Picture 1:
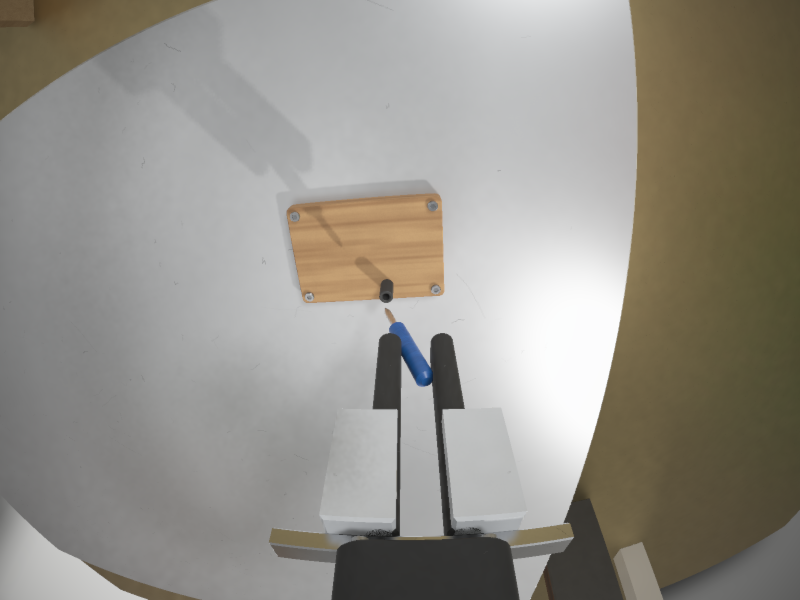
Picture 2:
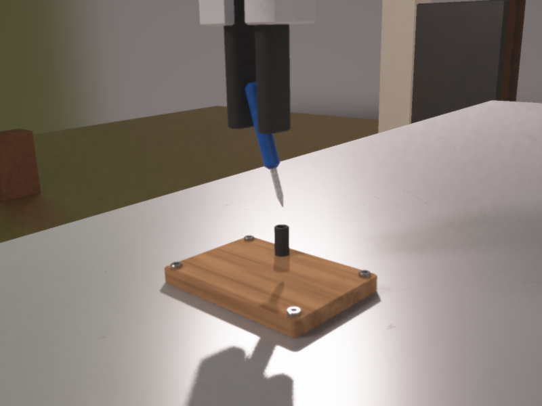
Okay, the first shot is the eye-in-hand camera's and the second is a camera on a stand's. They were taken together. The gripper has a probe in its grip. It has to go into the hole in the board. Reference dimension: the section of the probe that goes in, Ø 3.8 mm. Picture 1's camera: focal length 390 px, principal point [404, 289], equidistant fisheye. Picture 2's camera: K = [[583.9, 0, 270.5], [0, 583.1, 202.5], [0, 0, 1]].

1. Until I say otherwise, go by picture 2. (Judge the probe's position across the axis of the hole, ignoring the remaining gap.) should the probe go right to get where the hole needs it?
no
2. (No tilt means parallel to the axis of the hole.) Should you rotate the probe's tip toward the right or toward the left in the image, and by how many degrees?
Toward the left, 13°
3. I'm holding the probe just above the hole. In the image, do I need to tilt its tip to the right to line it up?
No
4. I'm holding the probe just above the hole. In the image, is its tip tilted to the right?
Yes
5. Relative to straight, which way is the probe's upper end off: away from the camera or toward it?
Its upper end is off away from the camera.
